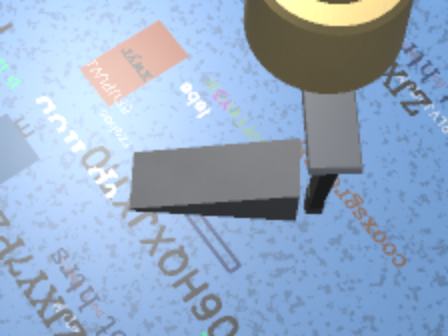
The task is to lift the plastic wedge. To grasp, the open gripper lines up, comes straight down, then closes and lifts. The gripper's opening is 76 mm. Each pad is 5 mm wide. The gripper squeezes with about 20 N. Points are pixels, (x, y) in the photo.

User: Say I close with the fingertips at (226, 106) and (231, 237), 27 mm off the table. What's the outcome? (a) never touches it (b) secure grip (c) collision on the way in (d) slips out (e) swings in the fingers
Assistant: a
